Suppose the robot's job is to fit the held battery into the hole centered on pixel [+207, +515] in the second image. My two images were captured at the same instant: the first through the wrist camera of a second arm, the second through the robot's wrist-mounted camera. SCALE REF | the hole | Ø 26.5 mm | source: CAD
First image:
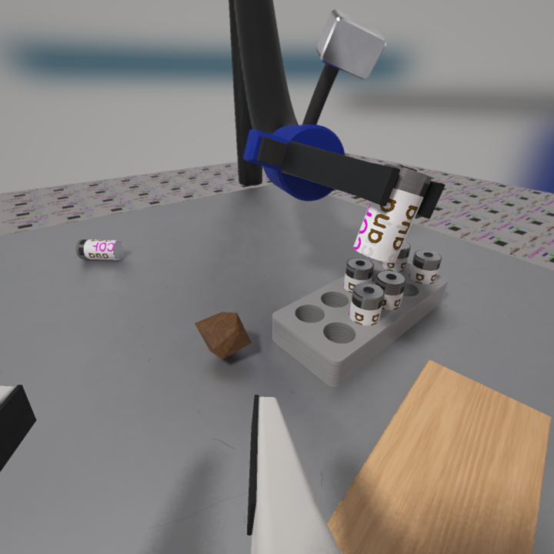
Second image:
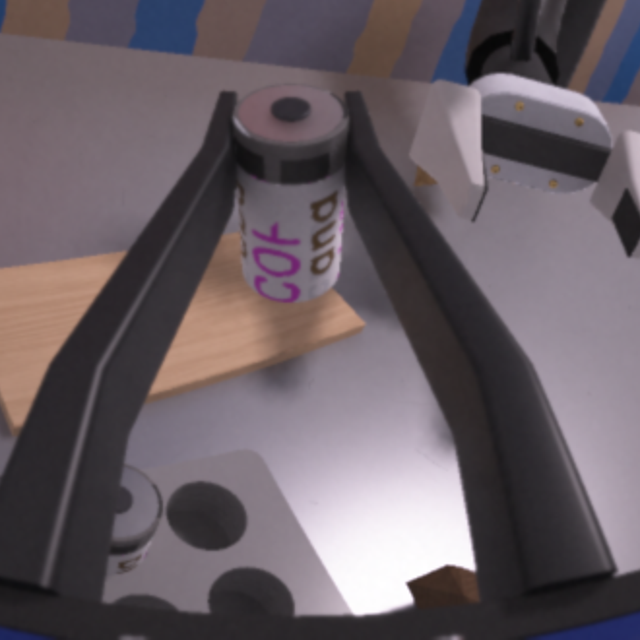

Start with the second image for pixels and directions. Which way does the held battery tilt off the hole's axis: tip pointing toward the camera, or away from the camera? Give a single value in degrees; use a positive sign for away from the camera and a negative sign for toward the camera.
11
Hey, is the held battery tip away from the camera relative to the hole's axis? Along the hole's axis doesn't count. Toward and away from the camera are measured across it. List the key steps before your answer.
The second image: tip at x=290, y=267, hole at x=207, y=515
The first image: tip at x=373, y=254, hole at x=339, y=332
Let g be the gap along the axis, d the offset away from the second image's camera, and s the offset to the right in the second image
s ≈ -8.5 mm
In the second image it looks 68.6 mm out along the axis: 0.49 g + 0.87 d + 0.03 s = 68.6
In the first image it looks 48.9 mm out along the axis: 0.77 g - 0.63 d - 0.12 s = 48.9
Solving: g = 86.9 mm, d = 30.2 mm
=> Yes
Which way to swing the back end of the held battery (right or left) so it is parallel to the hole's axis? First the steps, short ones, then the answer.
Tip at x=290, y=267
50 mm back along its center line: x=290, y=111
If it were straight, that would be at x=356, y=109
The difference has a component of 57.2 px left
At about 4.36 px/mm, that's 57.2 / 4.36 = 13.1 mm
Its back end leans asin(13.1 / 50) = 15° that way, so its tip points right
=> Right
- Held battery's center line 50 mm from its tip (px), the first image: x=408, y=170
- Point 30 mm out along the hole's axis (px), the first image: x=343, y=302
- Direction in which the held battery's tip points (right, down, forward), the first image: [-0.28, 0.90, 0.34]
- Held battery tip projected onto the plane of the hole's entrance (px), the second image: x=214, y=440
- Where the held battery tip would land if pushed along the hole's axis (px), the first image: x=355, y=359
